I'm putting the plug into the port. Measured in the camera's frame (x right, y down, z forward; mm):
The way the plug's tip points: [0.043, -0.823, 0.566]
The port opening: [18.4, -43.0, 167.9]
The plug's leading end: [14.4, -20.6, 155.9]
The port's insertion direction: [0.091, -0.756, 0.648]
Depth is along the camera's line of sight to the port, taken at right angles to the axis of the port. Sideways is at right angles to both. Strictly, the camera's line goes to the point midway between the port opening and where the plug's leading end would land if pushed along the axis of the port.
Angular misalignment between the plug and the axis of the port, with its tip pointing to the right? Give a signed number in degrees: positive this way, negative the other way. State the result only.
-2

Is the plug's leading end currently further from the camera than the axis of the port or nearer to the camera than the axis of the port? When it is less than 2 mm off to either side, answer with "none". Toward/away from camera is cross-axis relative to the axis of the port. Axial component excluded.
Further

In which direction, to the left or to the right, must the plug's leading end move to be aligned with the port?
Right

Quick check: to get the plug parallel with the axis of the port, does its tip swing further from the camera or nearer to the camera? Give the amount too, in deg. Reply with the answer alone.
6 degrees further
